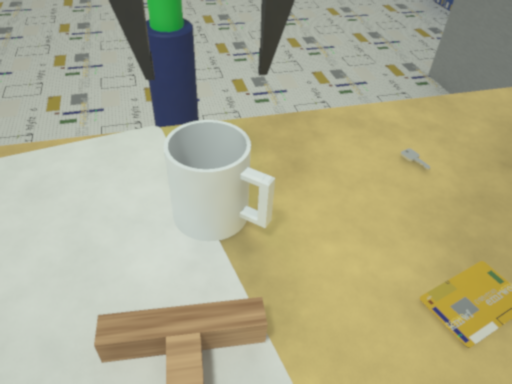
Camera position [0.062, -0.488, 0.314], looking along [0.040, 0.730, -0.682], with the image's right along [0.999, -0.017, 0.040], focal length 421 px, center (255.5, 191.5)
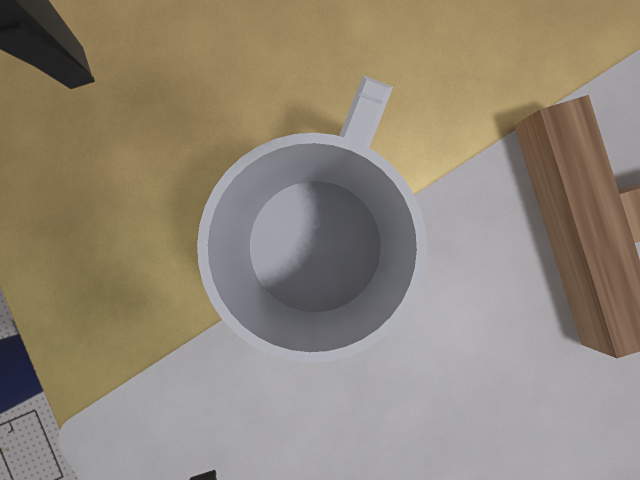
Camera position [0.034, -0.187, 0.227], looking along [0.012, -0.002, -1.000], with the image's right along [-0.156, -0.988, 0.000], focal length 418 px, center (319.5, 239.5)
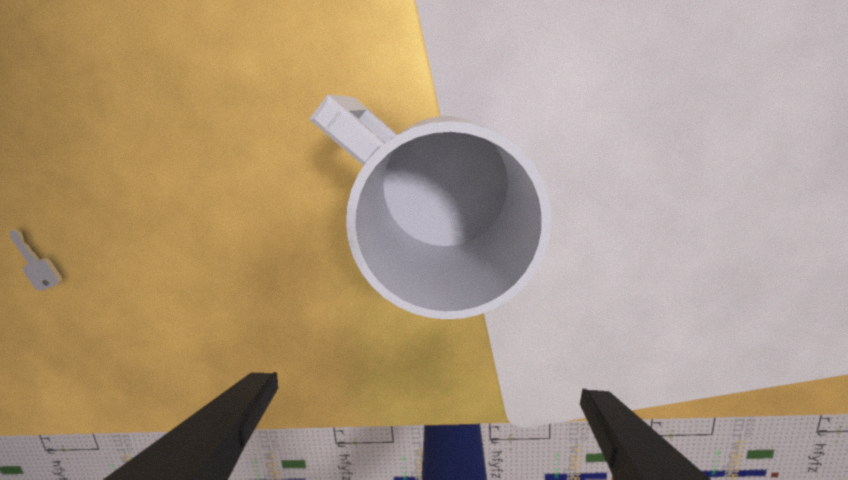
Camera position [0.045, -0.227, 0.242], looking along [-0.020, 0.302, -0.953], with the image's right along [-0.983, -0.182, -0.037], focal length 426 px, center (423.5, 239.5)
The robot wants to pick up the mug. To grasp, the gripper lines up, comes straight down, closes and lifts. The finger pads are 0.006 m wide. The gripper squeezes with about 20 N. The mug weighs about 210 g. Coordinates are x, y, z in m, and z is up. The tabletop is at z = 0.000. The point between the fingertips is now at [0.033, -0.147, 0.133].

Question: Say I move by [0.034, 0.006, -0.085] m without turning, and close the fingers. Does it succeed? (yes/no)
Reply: no
